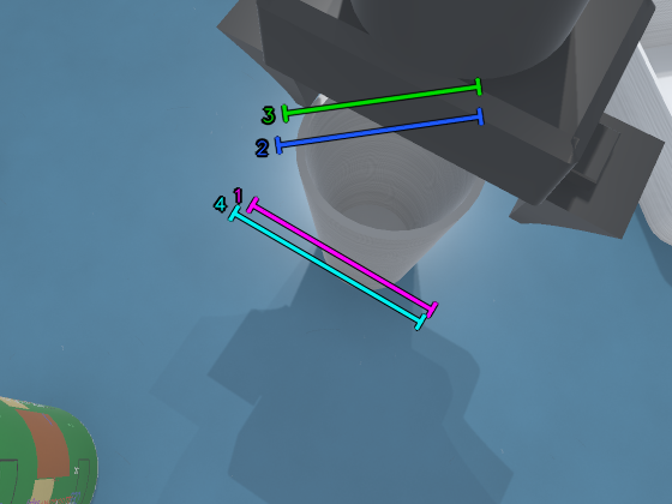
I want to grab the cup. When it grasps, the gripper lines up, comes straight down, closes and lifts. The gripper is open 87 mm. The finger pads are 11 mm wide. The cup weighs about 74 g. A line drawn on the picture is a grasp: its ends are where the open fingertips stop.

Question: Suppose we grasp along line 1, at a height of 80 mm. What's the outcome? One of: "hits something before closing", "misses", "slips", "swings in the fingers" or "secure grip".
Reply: slips
